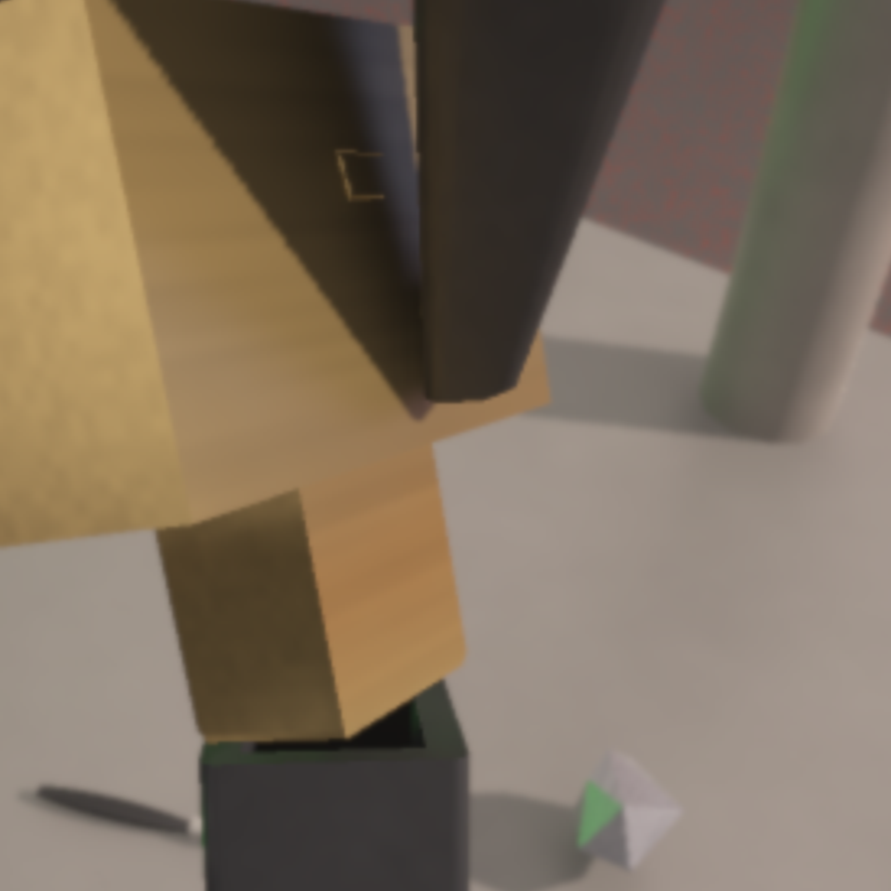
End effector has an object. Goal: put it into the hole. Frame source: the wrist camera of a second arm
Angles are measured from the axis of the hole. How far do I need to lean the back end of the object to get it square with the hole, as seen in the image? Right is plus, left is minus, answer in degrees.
9°

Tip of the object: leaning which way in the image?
Right

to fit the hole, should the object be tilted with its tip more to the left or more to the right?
left

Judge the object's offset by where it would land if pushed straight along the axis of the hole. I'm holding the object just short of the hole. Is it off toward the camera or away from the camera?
It's off toward the camera.

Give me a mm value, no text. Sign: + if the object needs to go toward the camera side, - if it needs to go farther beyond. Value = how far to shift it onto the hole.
-7
